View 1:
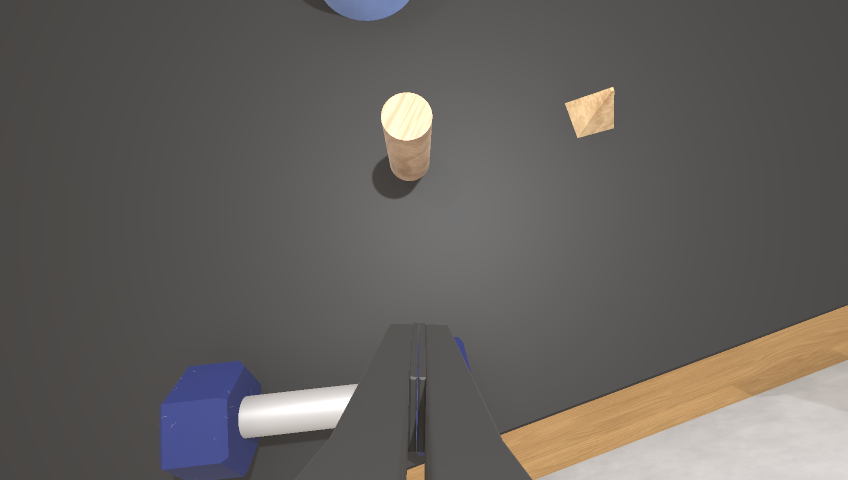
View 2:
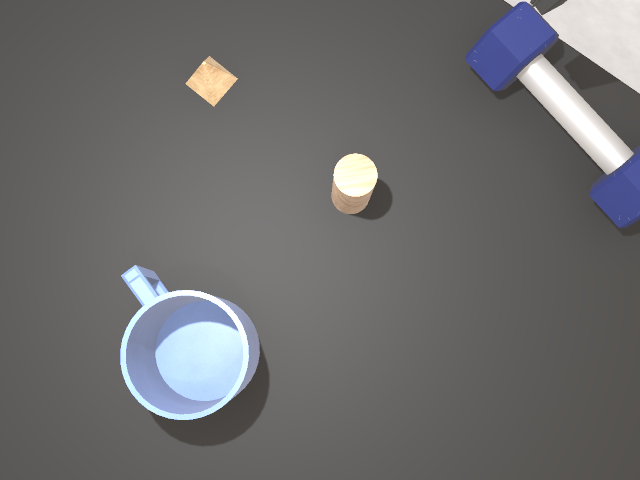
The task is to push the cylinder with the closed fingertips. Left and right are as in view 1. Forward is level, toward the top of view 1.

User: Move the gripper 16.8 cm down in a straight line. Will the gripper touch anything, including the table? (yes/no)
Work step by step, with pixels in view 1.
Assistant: Path of the gripper's tip: (418, 350) to (418, 330)
Height above the table: 18.0 cm to 1.2 cm
After 14.4 cm, a finger hits the dumbbell at (431, 346).
Answer: yes
